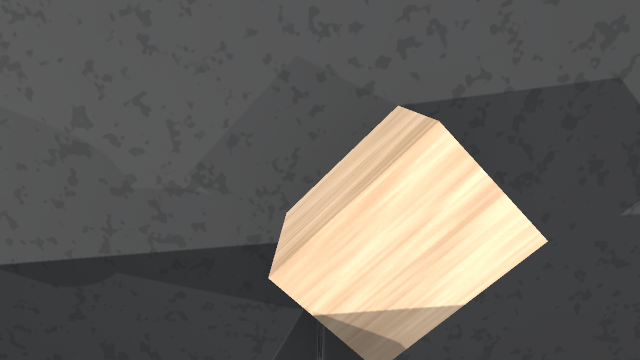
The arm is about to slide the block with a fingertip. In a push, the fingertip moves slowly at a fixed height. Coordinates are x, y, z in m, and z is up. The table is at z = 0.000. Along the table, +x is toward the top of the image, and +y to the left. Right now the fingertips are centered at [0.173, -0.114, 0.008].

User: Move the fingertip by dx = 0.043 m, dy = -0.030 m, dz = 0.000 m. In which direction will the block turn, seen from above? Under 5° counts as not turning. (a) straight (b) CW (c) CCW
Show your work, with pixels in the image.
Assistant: The push goes from [320, 315] to [392, 228].
In the image, it goes mostly up.
The center of mass is at [389, 223]. Projected to the push's height, it's at [381, 206].
The push's line passes right of the center of mass.
Pushing up, right of the center of mass, turns it counterclockwise.
Answer: c

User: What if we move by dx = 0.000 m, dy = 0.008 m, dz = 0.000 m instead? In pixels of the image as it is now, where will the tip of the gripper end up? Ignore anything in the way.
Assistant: [301, 315]
